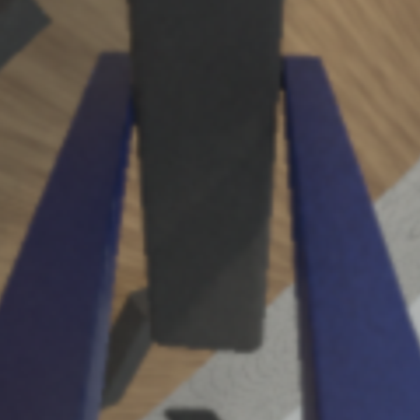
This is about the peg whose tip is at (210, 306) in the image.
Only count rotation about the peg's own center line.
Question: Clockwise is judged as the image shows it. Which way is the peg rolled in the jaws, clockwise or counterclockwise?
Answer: clockwise
